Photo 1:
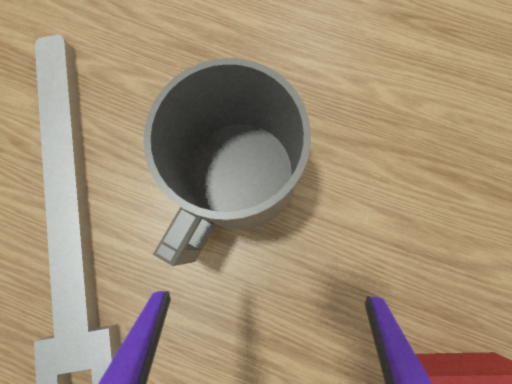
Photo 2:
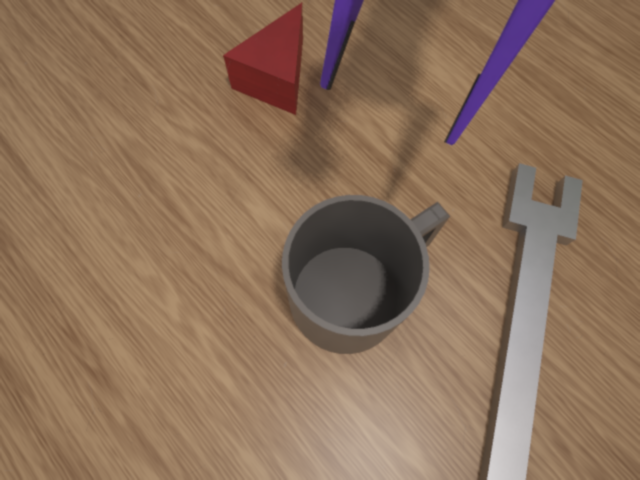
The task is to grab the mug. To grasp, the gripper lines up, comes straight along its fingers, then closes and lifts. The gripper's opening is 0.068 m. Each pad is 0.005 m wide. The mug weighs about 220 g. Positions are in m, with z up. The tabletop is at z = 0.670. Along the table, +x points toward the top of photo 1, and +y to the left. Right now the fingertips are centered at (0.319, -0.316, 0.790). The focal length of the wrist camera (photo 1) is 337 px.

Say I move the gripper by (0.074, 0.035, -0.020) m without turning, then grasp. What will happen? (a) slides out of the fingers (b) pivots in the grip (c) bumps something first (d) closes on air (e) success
d

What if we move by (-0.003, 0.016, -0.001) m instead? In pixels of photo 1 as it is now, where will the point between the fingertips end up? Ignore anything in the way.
(220, 304)

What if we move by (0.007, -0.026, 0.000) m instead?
(339, 276)

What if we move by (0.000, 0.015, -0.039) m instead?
(233, 286)

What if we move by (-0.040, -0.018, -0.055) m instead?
(303, 367)

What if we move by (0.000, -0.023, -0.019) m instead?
(324, 290)

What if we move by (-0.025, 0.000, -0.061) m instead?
(267, 330)
